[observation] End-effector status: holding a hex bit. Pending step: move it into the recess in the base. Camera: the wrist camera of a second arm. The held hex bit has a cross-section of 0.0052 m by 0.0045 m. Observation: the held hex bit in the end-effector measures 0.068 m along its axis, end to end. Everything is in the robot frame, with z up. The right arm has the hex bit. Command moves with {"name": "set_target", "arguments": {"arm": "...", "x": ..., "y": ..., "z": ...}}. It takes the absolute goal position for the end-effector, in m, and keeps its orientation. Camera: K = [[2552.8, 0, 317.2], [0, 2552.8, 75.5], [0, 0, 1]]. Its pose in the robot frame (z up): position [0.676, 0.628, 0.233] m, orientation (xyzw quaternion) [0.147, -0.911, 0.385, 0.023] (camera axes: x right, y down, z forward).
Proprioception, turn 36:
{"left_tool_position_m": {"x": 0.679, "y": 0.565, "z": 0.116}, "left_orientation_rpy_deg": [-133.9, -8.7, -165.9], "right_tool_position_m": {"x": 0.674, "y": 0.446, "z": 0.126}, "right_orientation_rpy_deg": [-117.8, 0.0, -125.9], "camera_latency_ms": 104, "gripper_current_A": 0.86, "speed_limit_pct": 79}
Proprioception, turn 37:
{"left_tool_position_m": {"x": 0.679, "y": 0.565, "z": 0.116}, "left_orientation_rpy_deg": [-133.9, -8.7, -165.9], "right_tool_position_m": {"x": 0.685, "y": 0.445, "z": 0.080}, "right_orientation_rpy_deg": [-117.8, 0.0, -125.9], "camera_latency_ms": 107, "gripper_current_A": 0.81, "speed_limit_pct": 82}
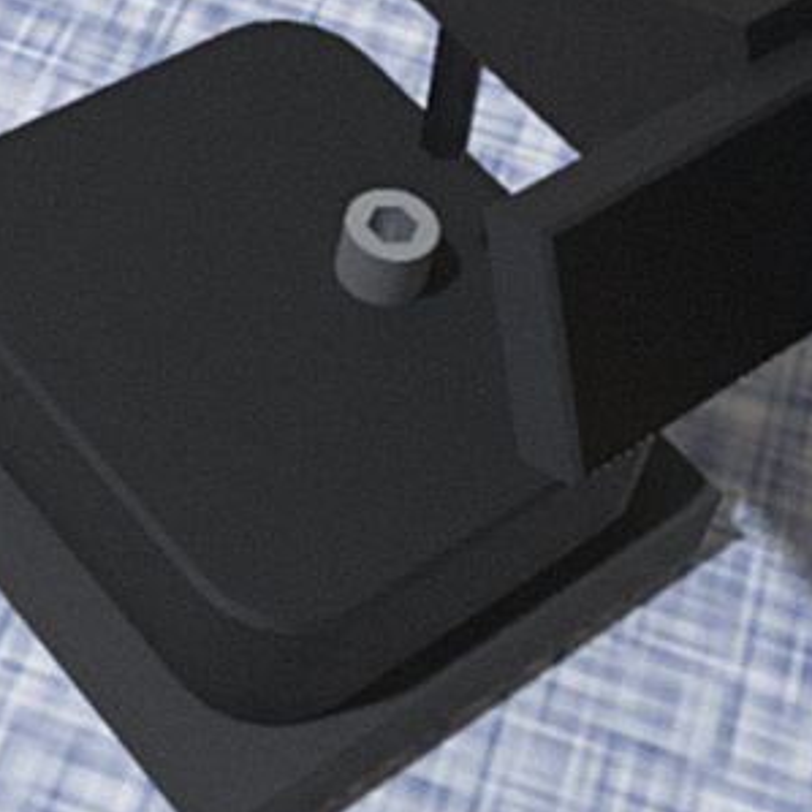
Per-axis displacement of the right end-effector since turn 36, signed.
{"x": 0.011, "y": -0.001, "z": -0.046}

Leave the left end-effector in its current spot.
{"name": "set_target", "arguments": {"arm": "left", "x": 0.679, "y": 0.565, "z": 0.116}}

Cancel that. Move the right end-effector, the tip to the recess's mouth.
{"name": "set_target", "arguments": {"arm": "right", "x": 0.688, "y": 0.447, "z": 0.068}}
